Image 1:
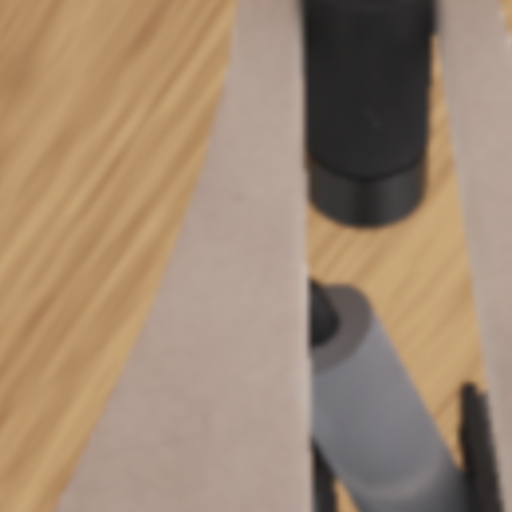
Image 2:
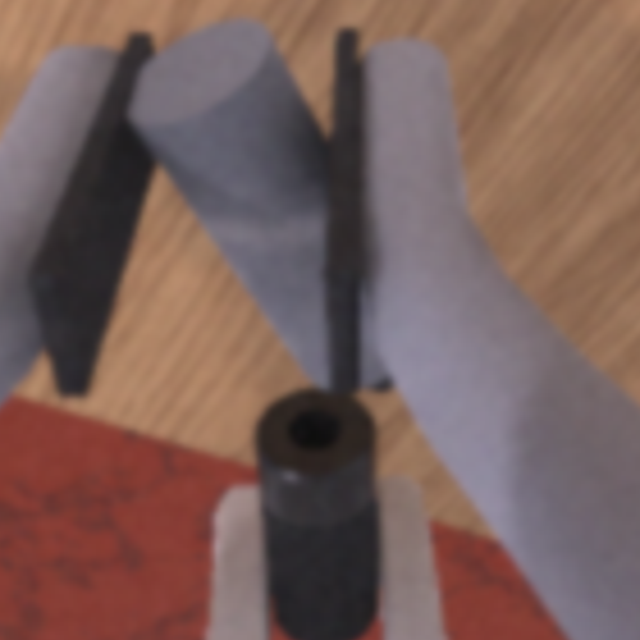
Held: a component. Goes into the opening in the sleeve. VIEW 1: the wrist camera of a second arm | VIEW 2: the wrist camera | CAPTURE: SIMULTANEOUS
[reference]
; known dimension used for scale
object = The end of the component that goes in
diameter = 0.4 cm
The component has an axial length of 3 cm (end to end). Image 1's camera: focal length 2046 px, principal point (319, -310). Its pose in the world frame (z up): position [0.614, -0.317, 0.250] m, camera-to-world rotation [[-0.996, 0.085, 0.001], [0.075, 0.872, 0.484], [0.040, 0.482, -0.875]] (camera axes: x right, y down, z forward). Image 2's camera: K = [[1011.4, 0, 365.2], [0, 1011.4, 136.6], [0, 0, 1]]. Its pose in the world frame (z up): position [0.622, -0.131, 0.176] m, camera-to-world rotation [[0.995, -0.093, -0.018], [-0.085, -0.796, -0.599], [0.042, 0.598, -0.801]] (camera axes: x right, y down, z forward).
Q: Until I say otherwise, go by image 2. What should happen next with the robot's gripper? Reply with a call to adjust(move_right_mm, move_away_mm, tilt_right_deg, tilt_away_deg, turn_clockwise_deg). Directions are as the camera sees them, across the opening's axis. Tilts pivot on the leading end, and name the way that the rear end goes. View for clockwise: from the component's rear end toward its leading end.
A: adjust(-5.8, 3.0, 22, 4, 0)

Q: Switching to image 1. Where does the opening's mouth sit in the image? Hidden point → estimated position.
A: (365, 185)

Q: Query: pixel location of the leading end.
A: (296, 288)

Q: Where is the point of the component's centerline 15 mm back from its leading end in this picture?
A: (361, 405)

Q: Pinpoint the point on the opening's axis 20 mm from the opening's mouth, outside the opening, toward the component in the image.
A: (362, 346)

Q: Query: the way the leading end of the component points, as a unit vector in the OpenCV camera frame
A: [-0.37, -0.81, -0.46]

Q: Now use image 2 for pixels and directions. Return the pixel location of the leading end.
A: (386, 376)

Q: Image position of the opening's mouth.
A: (314, 429)

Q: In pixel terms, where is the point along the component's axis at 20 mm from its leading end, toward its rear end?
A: (271, 191)

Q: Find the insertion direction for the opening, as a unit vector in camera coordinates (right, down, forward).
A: [0.02, 0.85, 0.53]

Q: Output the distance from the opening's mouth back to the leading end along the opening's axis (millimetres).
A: 9 mm

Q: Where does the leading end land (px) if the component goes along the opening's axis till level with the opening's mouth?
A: (386, 454)

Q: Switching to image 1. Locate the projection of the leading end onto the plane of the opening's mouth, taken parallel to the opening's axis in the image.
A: (295, 214)

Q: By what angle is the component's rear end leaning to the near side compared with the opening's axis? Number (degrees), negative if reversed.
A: 3

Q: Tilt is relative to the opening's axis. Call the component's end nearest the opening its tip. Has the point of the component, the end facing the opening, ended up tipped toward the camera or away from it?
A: Away from it
